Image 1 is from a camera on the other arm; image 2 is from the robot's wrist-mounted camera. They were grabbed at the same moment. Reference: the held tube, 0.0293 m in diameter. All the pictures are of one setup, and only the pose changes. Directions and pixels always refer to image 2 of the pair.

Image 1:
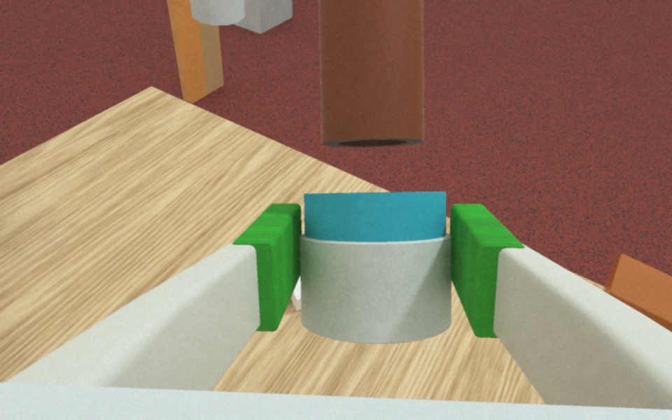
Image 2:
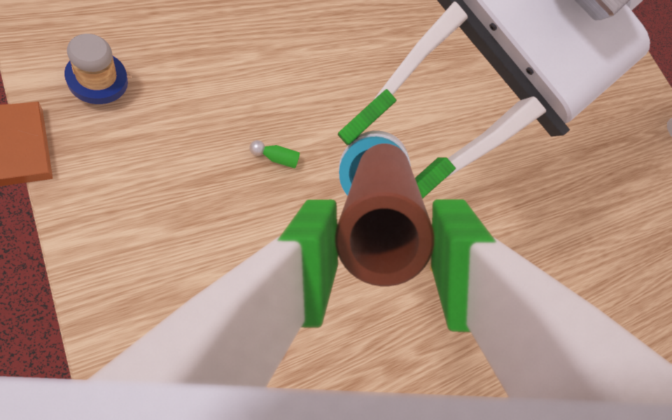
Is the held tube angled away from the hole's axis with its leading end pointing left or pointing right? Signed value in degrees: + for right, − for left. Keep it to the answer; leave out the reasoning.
-1
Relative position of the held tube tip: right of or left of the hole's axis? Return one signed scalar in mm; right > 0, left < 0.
6.2
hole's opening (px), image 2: (373, 173)
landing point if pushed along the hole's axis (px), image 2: (384, 165)
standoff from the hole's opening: 14.3 mm

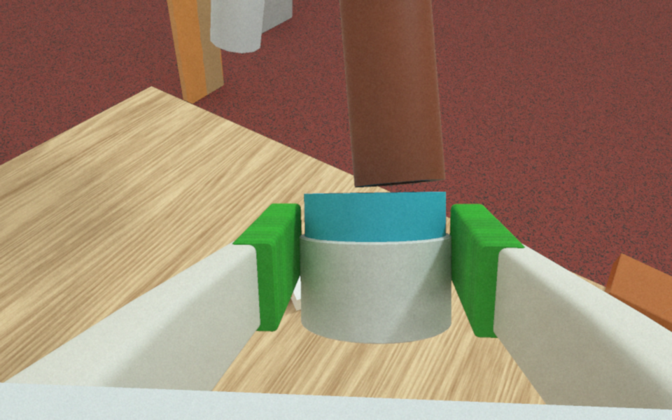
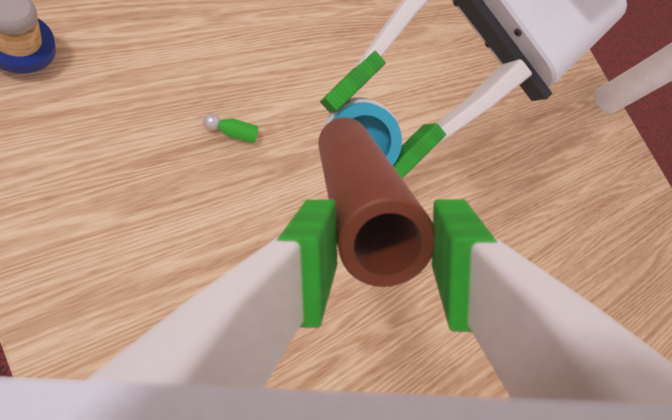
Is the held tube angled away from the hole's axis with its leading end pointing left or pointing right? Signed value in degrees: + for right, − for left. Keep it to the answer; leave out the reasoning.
-2
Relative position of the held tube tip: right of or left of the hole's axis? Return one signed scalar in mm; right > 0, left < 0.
-12.3
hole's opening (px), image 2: (364, 142)
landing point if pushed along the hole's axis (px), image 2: (343, 142)
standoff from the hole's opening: 2.8 mm

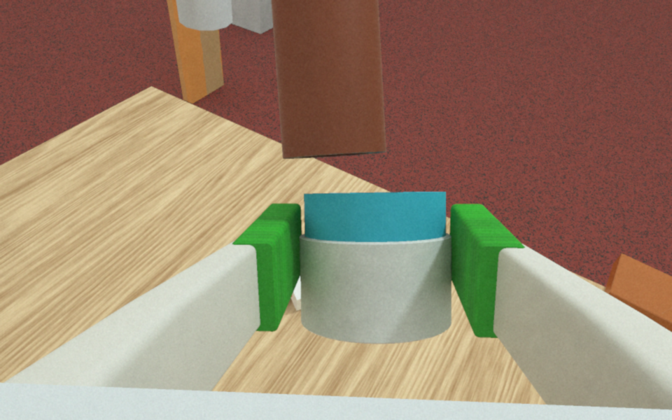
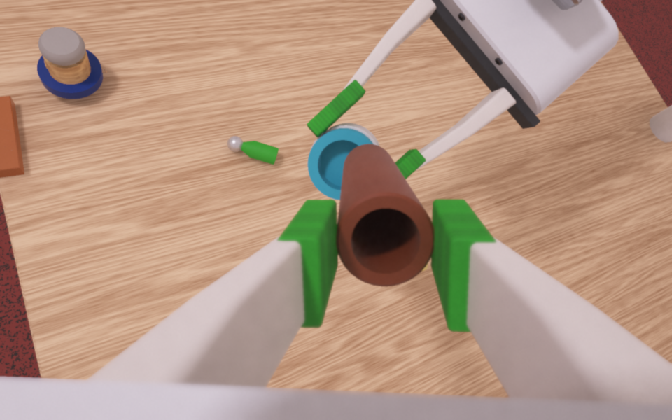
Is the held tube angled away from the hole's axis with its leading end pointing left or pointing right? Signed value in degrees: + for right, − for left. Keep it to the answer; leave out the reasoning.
-4
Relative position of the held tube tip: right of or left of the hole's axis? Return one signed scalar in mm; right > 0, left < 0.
15.9
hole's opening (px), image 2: (342, 165)
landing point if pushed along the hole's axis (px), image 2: (369, 166)
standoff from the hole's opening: 10.8 mm

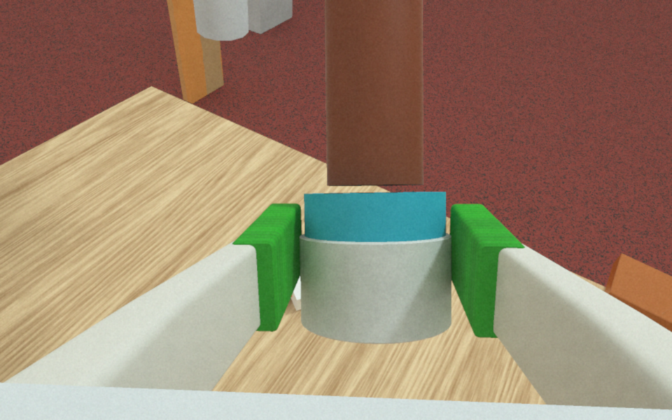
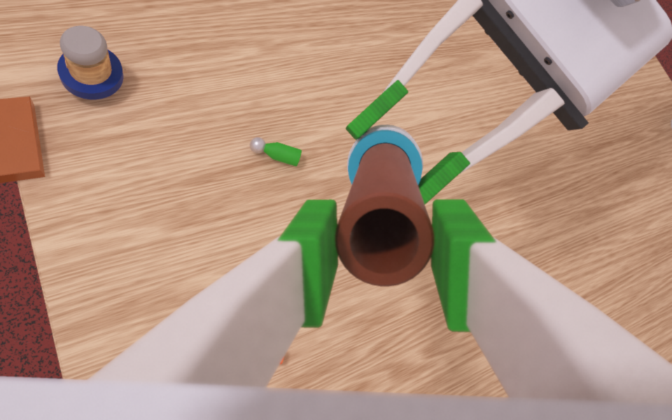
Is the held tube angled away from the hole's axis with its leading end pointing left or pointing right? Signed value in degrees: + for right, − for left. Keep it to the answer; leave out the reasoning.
0
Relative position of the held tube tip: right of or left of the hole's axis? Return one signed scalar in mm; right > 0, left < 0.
0.0
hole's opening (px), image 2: (384, 168)
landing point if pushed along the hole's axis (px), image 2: (384, 168)
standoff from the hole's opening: 2.2 mm
